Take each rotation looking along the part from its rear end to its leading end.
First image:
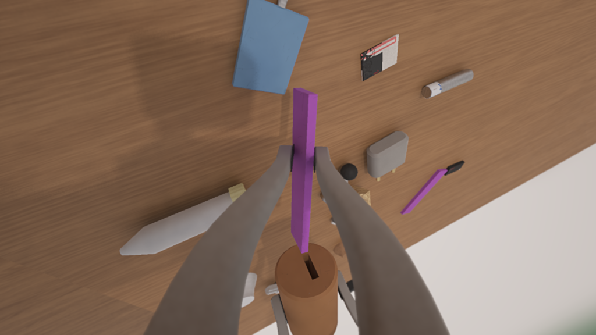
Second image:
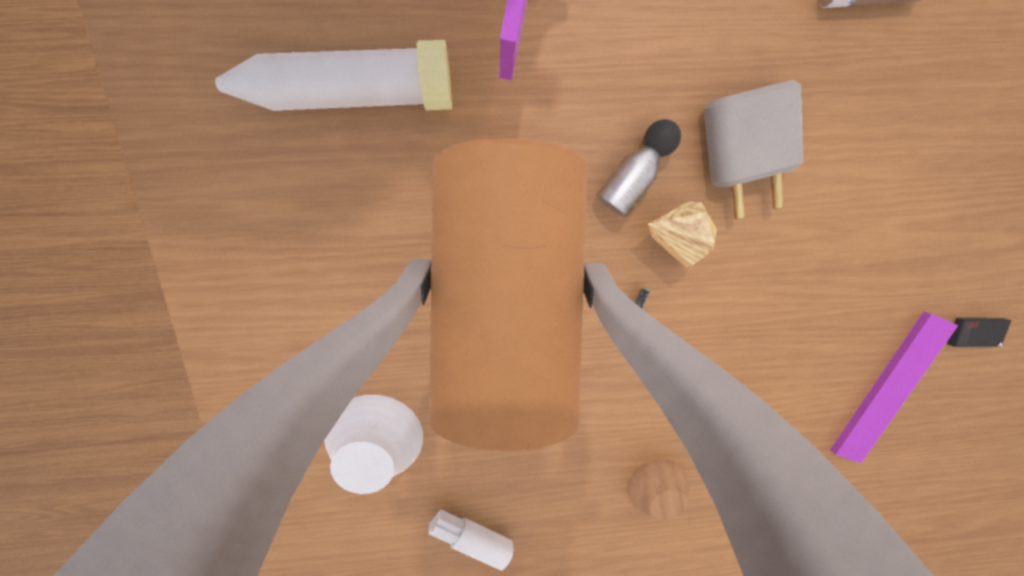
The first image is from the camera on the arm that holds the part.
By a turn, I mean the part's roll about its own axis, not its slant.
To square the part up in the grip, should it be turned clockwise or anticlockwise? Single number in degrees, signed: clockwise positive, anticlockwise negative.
22.7

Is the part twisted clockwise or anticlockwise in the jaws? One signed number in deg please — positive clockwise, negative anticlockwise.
-22.7
